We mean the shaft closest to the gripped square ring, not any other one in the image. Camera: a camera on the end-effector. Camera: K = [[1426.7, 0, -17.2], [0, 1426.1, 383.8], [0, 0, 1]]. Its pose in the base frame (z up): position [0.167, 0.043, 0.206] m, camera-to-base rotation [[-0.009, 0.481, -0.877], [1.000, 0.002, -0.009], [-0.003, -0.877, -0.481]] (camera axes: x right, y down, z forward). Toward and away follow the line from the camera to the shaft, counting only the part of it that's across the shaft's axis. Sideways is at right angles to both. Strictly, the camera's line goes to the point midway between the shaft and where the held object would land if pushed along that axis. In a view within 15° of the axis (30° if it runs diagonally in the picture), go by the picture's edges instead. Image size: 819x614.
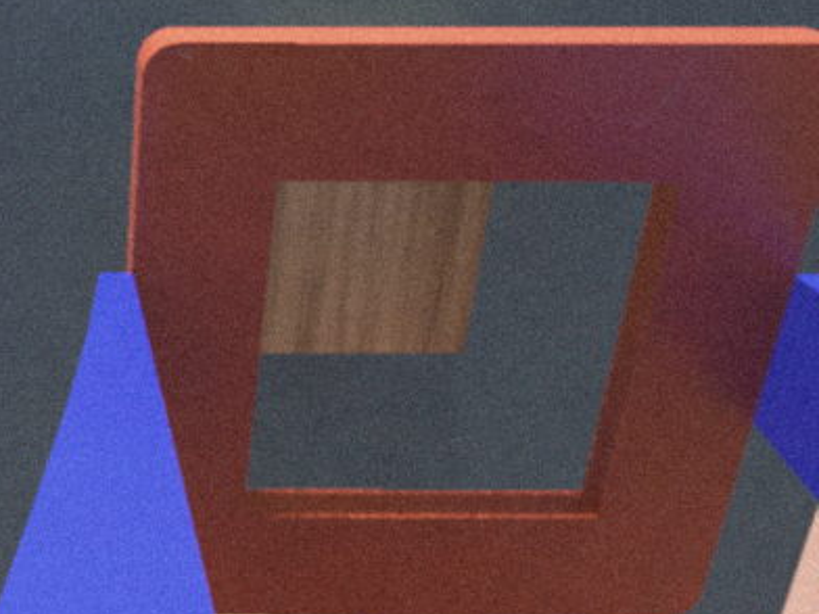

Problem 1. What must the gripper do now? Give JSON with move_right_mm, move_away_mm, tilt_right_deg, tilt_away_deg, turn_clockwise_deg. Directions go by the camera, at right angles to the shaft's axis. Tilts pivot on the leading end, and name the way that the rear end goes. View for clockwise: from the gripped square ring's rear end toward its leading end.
{"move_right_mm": -1.5, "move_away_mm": 2.2, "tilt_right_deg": 0, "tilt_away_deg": 0, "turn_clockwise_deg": 0}
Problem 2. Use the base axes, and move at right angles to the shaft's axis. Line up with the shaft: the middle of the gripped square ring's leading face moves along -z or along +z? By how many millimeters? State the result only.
-z, 2.6 mm
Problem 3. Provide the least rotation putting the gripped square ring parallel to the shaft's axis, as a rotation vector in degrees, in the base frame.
[0, 0, 0]
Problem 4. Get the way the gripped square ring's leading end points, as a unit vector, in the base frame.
[-1.00, 0.00, 0.00]
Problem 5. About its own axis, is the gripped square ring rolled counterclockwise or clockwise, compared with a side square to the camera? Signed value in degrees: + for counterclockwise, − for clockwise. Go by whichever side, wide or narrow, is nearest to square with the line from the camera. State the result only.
-34
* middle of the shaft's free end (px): (369, 254)
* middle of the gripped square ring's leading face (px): (434, 336)
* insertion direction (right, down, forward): [0.01, -0.48, 0.88]
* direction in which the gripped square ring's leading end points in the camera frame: [0.01, -0.48, 0.88]
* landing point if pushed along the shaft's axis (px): (372, 233)
